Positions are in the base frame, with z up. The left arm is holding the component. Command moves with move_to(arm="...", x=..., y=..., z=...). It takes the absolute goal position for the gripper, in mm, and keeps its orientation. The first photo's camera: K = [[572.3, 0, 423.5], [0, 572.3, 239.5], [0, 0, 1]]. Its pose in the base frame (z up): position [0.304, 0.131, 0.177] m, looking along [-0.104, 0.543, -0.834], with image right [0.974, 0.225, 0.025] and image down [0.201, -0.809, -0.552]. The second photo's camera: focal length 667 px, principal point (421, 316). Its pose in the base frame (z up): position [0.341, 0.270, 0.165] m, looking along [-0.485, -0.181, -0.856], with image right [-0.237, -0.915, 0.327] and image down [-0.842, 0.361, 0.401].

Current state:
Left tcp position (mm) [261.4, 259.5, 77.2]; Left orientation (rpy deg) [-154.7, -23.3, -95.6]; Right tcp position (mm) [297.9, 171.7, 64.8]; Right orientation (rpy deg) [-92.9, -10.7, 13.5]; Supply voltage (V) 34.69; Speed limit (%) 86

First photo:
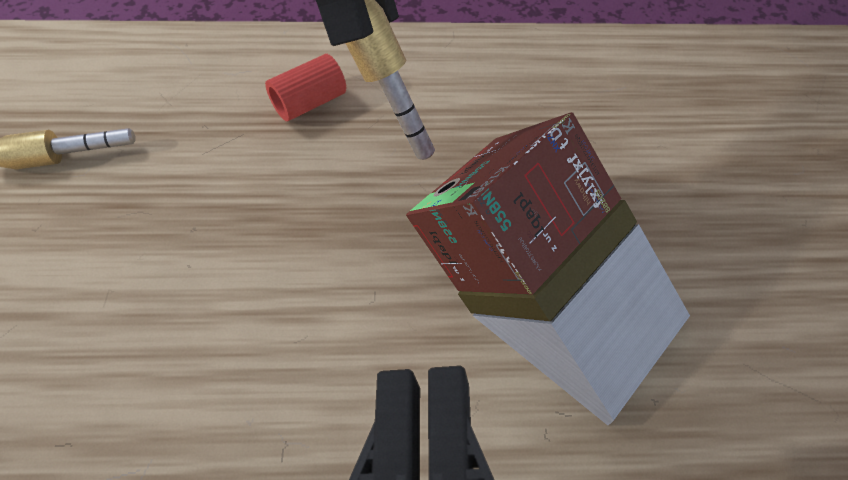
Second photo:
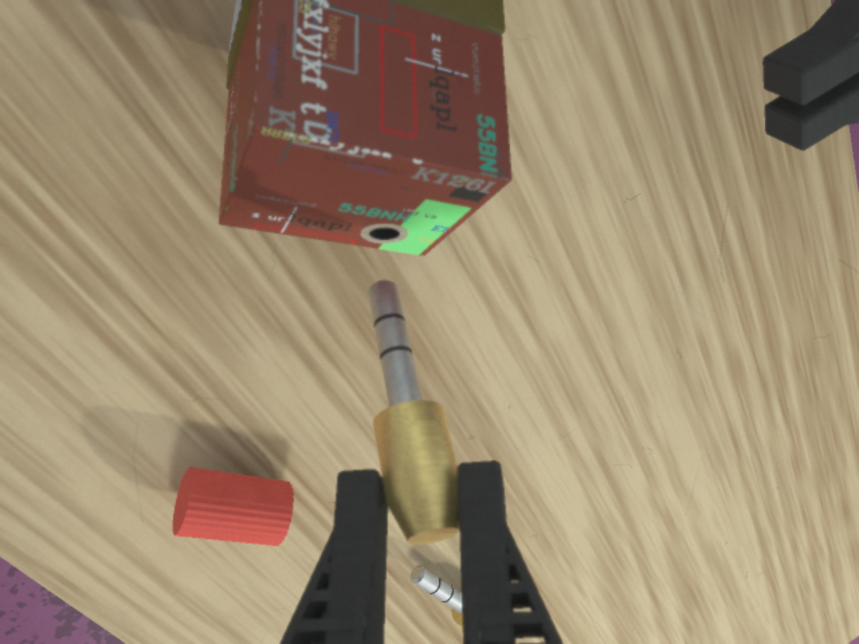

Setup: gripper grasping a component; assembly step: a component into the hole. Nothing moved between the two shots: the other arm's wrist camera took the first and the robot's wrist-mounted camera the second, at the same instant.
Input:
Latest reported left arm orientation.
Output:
[-154.7, -23.3, -95.6]
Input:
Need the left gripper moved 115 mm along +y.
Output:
move_to(arm="left", x=261.4, y=374.5, z=77.2)
